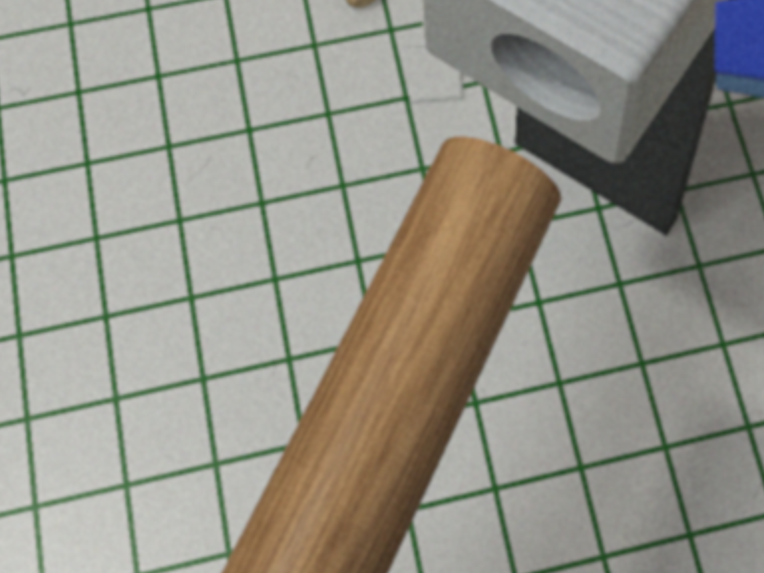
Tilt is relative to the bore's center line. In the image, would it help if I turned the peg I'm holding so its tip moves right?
Yes
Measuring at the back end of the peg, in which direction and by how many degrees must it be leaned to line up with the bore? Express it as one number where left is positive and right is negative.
+9°
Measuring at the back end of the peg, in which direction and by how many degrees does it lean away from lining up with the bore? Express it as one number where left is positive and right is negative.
-9°
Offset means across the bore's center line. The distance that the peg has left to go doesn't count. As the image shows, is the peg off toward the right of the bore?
Yes
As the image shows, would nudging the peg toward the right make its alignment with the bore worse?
Yes
